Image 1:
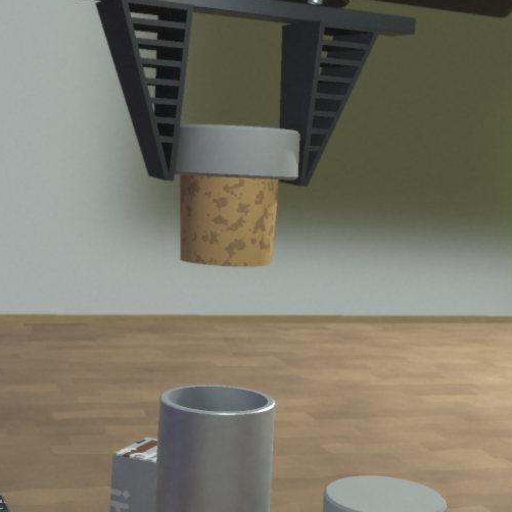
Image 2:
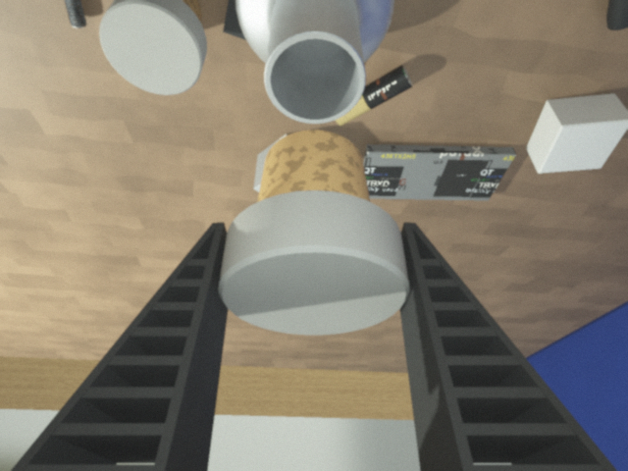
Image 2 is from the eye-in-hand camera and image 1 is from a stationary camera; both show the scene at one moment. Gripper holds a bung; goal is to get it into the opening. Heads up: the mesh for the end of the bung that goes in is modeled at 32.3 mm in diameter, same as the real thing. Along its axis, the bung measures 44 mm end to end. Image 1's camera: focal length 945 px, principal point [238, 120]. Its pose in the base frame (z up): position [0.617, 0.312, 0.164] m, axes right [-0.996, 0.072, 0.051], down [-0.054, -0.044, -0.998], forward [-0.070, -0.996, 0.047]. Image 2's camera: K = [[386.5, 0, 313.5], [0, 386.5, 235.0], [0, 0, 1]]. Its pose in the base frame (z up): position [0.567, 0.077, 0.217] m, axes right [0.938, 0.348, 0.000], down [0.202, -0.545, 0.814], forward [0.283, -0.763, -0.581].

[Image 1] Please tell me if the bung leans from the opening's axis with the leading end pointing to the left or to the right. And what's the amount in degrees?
0.0 degrees

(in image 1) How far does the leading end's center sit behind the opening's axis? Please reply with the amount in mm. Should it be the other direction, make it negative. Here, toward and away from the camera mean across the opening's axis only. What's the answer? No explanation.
0.3
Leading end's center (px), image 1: [225, 261]
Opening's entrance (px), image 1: [217, 398]
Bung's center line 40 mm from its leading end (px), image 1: [231, 141]
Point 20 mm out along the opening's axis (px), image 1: [220, 337]
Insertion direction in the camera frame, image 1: [-0.05, 1.00, -0.05]
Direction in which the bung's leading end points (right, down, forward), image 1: [-0.05, 1.00, -0.05]
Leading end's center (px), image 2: [313, 169]
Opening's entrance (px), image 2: [315, 83]
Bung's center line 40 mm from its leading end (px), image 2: [313, 285]
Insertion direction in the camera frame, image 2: [0.00, -0.81, 0.58]
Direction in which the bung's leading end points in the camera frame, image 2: [0.00, -0.81, 0.58]
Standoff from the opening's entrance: 44.9 mm
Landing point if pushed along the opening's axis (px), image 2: [313, 83]
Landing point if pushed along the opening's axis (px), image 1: [218, 398]

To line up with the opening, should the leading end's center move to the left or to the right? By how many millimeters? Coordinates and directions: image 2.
Right, 0.4 mm
